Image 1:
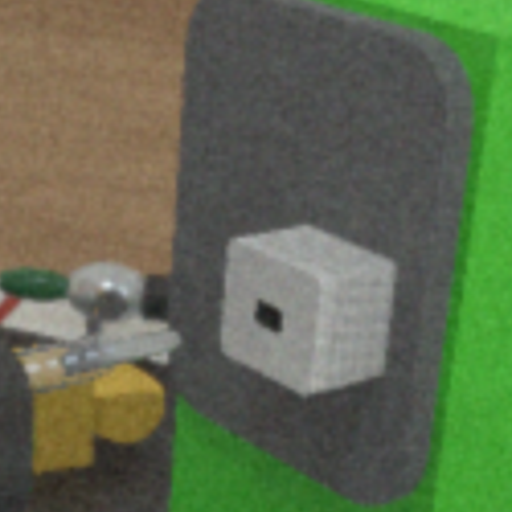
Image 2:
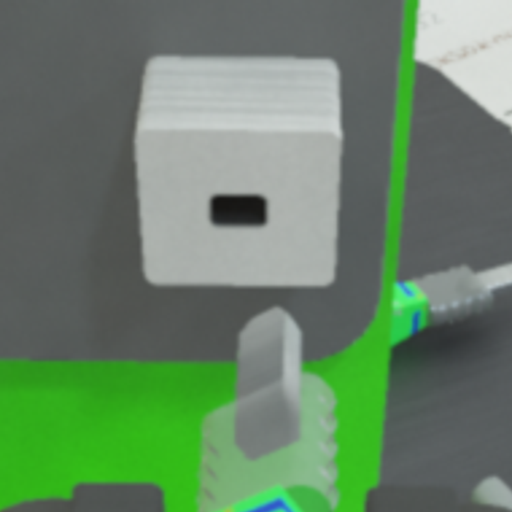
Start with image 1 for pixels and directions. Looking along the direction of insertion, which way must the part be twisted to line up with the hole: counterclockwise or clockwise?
clockwise
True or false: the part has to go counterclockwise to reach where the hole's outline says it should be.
False.
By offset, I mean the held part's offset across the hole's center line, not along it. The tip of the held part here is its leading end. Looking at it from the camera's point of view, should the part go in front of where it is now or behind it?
behind
